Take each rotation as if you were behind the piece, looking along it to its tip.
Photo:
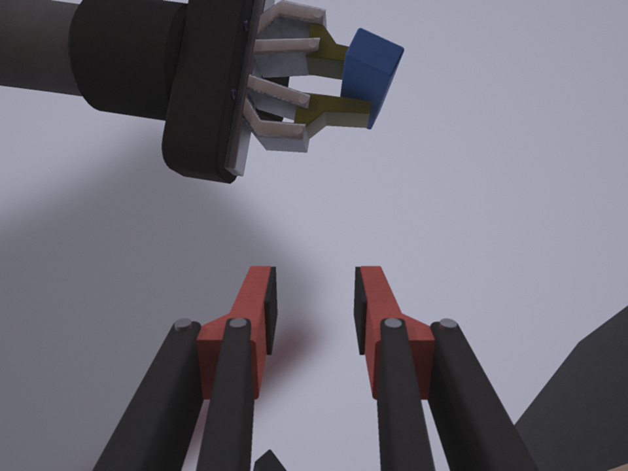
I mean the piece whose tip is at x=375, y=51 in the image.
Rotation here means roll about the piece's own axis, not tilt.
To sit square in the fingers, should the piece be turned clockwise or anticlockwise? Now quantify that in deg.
16° clockwise

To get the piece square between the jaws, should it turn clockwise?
Yes
